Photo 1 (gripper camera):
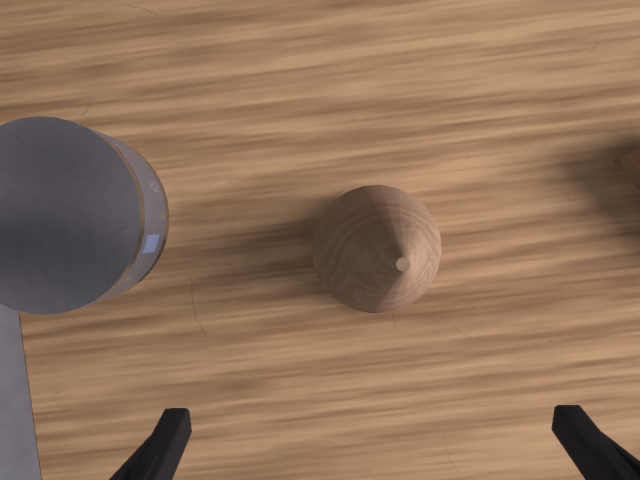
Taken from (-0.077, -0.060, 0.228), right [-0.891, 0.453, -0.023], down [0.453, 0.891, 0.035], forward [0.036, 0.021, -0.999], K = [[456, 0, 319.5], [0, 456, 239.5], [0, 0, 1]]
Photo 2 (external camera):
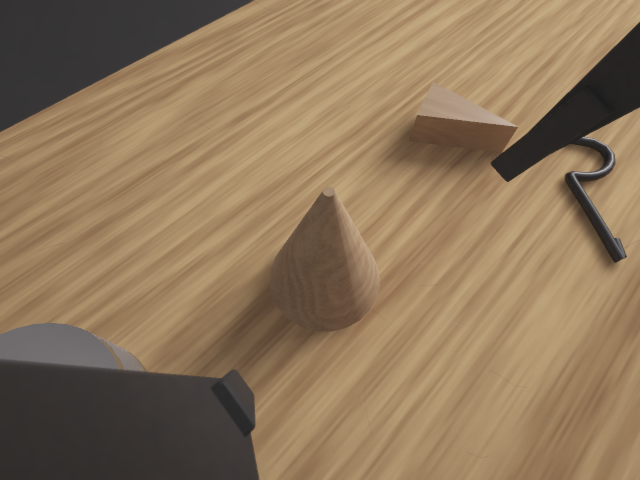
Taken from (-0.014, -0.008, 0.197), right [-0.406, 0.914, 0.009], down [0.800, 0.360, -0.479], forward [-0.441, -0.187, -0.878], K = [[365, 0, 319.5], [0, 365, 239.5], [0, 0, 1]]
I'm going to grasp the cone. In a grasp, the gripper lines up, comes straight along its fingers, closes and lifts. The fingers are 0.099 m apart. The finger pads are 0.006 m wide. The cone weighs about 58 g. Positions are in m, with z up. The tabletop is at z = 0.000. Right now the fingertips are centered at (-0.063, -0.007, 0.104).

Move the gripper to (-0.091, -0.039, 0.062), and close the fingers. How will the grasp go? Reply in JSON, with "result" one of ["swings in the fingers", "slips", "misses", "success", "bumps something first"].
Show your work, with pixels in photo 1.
Open fingertips: (253, 258) and (527, 254)
Their height above the table: 0.062 m
Way in: clear.
The fingers overlap it by 0.022 m from their tips.
Width at the pads: 0.019 m
Once gripped, the pads press on it about 20° from head-on.
Weight: about 58 g
Center of mass: (381, 252)
The pads can hold that.
Answer: {"result": "success"}
